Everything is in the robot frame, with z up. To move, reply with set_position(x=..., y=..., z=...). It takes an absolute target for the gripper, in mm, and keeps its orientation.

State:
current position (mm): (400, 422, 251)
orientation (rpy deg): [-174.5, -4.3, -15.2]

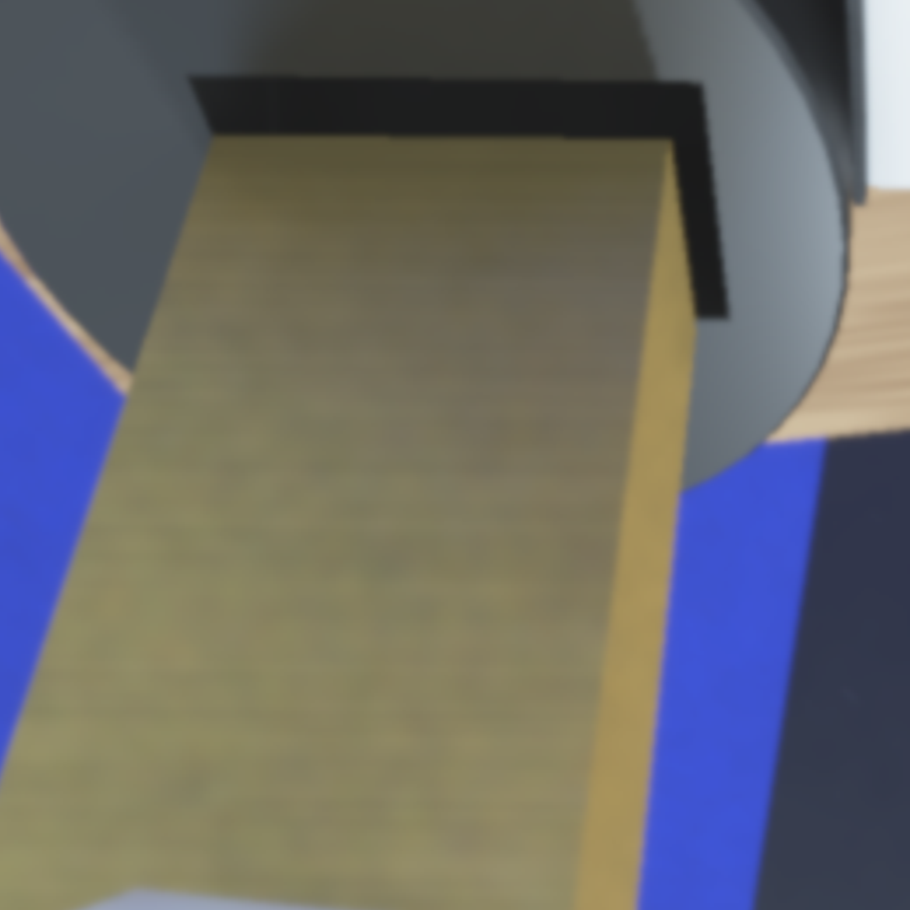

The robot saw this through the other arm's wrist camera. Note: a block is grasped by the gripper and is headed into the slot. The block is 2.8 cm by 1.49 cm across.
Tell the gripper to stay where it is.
set_position(x=400, y=422, z=251)
